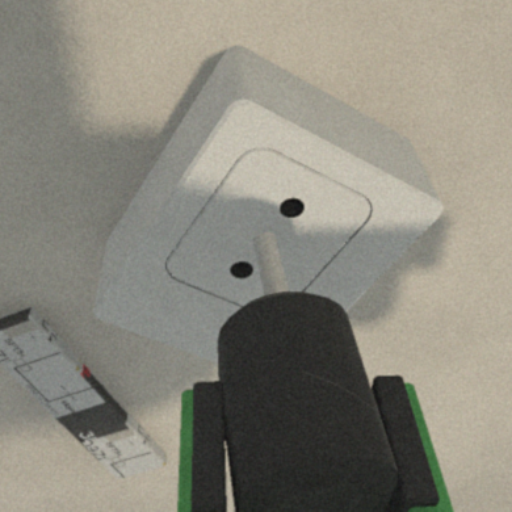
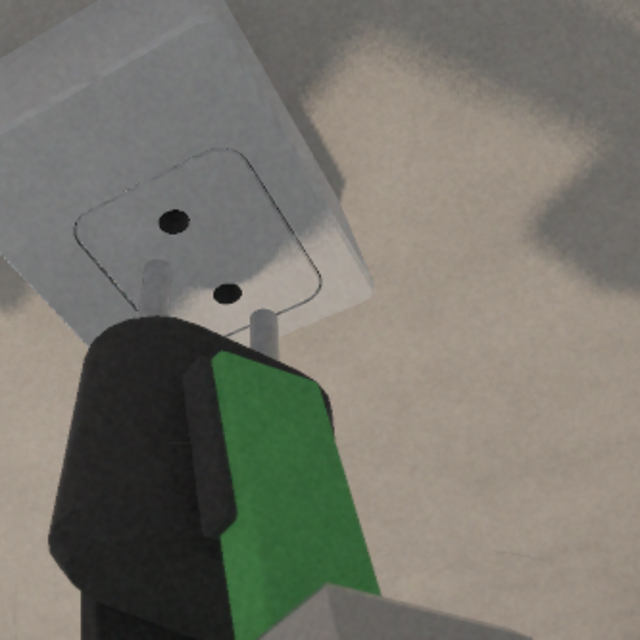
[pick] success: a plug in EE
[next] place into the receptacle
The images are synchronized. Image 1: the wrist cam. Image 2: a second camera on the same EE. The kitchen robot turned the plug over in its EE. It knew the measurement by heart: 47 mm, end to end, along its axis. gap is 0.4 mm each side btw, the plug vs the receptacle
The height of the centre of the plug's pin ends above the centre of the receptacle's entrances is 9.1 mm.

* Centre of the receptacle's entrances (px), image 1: (266, 240)
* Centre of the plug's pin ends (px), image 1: (262, 271)
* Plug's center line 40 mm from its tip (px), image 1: (307, 478)
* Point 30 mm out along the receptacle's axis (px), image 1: (279, 355)
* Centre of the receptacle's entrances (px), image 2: (201, 259)
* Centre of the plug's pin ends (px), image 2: (211, 292)
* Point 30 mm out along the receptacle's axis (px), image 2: (228, 406)
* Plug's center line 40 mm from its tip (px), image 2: (200, 535)
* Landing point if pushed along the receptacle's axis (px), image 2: (204, 253)
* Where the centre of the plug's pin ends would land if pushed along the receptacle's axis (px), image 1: (259, 241)

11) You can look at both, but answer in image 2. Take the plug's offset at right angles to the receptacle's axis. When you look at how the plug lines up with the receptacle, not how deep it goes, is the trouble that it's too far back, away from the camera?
No

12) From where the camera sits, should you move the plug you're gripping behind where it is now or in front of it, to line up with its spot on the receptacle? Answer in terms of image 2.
Behind

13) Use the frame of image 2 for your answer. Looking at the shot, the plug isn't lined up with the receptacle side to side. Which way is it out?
Right

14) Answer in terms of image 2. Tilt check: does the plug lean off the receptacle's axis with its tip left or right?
Right

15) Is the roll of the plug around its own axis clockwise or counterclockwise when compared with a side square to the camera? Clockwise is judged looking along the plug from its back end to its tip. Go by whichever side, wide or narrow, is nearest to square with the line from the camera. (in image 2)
Clockwise

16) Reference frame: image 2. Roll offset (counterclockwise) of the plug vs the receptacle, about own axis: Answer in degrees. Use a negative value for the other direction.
31.7

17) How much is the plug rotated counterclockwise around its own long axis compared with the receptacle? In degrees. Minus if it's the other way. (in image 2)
31.7
